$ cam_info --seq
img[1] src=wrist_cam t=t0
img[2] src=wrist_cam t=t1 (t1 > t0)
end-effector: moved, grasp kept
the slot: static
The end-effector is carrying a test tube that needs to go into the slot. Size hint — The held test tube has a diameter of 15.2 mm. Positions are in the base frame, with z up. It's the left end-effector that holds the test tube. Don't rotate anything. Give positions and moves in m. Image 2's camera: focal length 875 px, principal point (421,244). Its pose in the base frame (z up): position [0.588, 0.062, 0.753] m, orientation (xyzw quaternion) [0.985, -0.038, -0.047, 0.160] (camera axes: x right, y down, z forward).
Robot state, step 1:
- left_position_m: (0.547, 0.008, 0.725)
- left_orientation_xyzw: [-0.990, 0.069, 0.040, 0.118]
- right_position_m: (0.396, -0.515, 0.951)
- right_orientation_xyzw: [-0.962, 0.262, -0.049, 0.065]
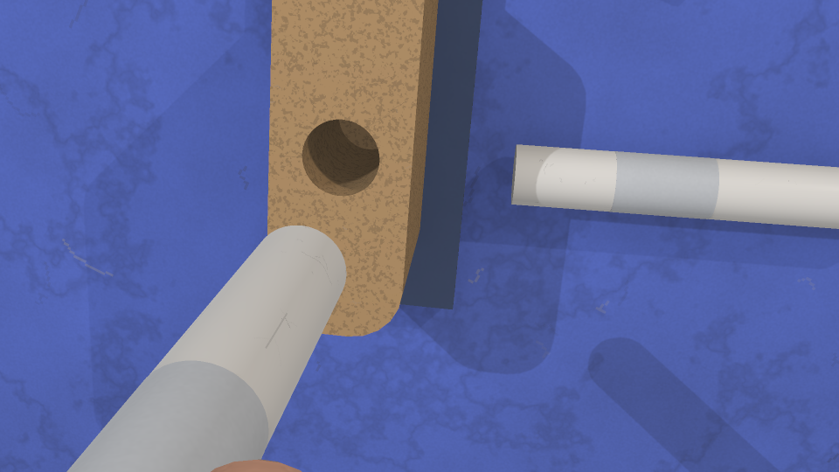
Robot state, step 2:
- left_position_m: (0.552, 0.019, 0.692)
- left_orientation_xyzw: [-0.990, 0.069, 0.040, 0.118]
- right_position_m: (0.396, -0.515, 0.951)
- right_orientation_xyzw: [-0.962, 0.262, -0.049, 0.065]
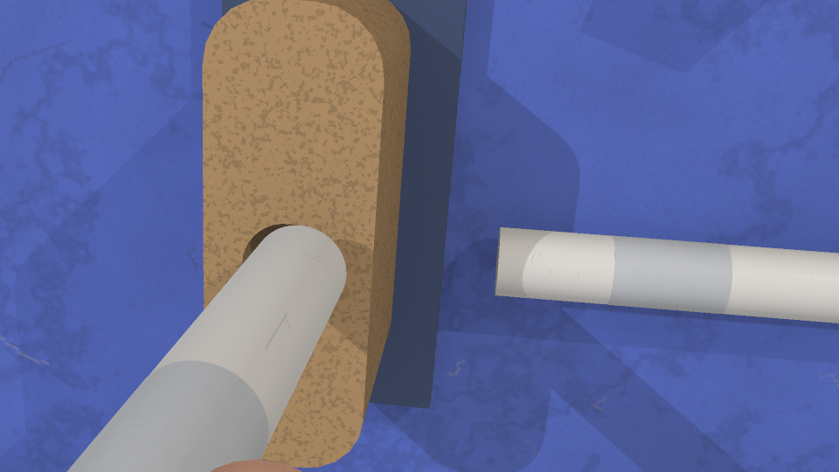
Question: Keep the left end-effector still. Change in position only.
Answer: (0.000, 0.000, 0.000)
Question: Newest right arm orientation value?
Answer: [-0.962, 0.262, -0.049, 0.065]
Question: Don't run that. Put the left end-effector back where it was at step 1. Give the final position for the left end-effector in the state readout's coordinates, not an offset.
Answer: (0.547, 0.008, 0.725)
